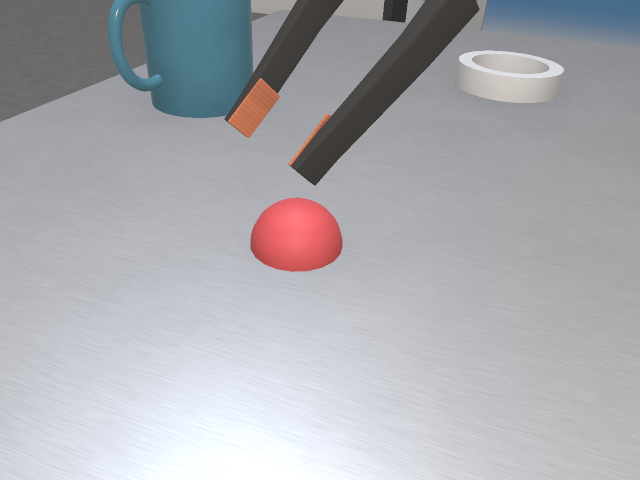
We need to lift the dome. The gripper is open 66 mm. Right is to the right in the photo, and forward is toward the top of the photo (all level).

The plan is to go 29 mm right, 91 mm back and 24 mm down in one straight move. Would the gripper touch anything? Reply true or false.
true
